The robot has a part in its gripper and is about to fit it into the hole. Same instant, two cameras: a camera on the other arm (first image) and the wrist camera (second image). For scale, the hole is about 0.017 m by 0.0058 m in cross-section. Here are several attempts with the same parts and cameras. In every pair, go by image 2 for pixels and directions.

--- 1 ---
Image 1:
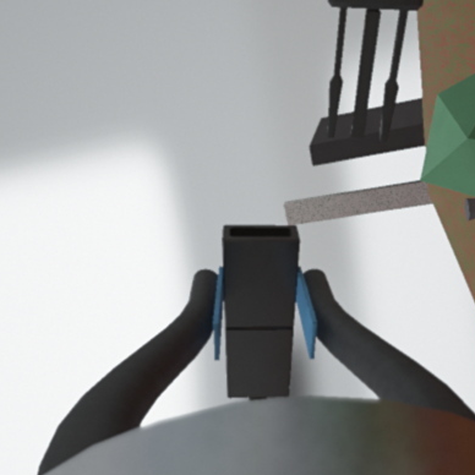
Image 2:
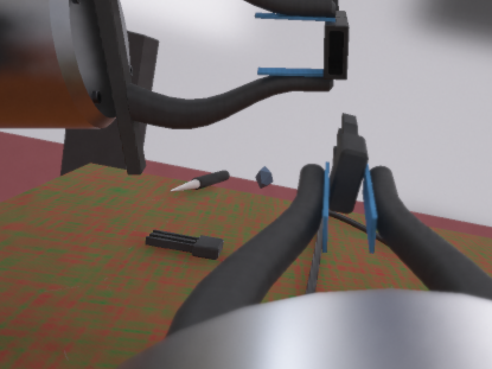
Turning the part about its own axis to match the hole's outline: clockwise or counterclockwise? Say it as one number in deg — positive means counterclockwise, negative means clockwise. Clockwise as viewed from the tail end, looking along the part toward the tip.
12
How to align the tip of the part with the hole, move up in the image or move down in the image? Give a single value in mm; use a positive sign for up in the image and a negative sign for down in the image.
24.5
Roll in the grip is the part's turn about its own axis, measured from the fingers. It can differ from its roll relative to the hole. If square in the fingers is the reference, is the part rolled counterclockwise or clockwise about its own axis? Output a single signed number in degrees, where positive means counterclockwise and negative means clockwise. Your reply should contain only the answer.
-12
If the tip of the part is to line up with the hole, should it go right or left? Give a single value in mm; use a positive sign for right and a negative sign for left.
-2.3
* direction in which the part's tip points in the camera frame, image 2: [-0.06, -0.46, 0.89]

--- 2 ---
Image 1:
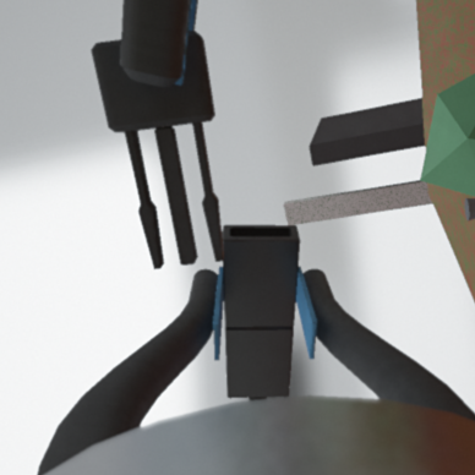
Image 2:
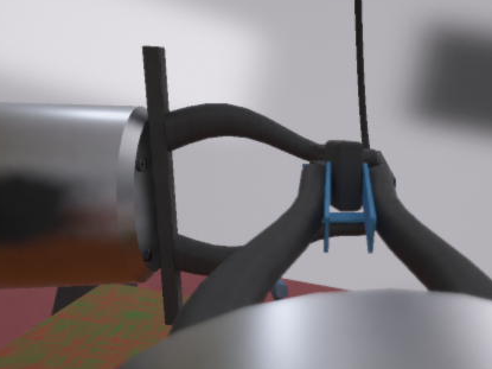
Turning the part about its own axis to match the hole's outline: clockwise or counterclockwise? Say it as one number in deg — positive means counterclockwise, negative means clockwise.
0
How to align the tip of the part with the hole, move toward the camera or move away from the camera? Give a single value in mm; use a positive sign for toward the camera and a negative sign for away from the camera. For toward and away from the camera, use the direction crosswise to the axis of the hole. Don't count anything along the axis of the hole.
-21.2
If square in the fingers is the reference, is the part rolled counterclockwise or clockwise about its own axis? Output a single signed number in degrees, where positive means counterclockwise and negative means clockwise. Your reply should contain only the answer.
1
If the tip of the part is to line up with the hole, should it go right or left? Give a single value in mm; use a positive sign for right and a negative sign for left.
23.6
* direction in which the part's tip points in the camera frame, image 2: [-0.34, -0.14, 0.93]

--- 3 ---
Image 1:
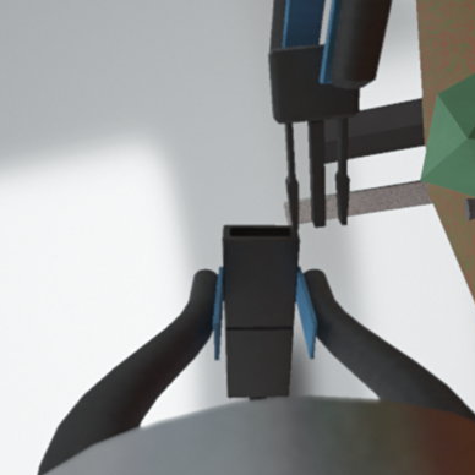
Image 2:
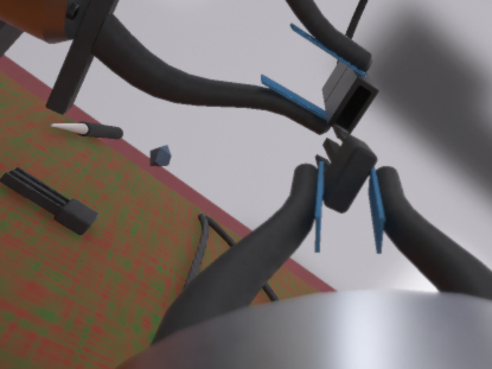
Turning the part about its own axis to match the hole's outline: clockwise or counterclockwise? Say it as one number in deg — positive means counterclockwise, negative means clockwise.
-2
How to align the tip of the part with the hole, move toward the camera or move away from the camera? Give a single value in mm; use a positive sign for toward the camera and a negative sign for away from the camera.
10.6
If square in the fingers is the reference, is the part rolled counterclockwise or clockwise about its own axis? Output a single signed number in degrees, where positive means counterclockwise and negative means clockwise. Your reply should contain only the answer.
-28
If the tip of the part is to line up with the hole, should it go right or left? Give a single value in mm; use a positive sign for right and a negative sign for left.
11.8
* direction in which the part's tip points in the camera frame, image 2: [-0.21, -0.35, 0.91]
